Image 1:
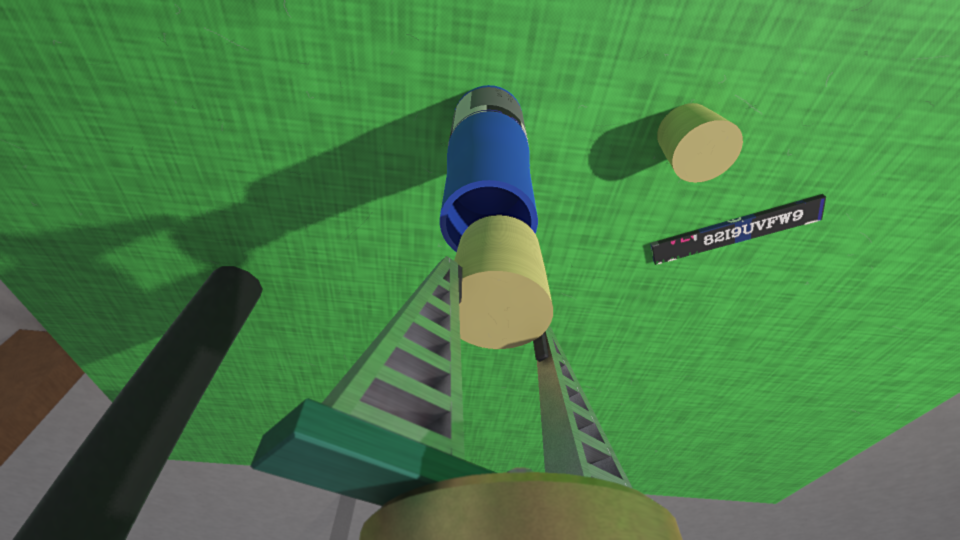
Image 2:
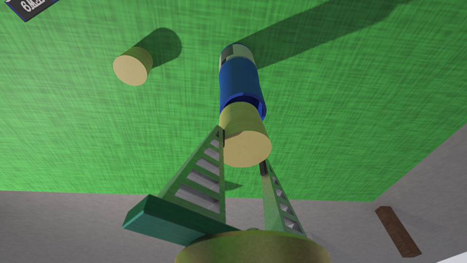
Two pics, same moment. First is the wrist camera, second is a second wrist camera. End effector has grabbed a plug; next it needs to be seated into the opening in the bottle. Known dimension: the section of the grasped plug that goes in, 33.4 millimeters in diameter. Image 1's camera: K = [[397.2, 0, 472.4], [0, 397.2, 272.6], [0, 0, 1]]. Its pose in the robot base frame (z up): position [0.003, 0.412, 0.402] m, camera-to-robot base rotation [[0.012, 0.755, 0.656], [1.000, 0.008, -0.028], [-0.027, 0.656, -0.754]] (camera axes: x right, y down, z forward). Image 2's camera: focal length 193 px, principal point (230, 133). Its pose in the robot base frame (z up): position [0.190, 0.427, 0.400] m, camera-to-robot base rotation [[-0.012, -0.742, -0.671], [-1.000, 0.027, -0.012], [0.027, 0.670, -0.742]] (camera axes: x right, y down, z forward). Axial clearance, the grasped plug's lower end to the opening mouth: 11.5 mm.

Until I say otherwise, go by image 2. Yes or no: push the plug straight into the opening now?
No. Swing the plug's tail end 2° left, pivoting on its leading end. Shift the plug 4 mm right and 4 mm away from the camera. Then guide it straight in.
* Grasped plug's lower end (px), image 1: (498, 249)
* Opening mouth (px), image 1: (488, 224)
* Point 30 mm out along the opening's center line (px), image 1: (488, 273)
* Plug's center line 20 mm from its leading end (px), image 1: (497, 284)
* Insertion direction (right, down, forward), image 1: [0.03, -0.66, 0.75]
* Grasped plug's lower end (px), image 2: (239, 118)
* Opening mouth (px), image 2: (243, 113)
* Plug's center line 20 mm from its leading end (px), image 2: (242, 135)
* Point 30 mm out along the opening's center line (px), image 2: (246, 137)
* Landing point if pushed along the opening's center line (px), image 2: (238, 109)
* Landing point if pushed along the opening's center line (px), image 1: (498, 232)
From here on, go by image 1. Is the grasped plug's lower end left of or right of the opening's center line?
Right
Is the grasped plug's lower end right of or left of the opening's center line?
Right
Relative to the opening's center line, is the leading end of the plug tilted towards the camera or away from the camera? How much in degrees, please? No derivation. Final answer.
1° away
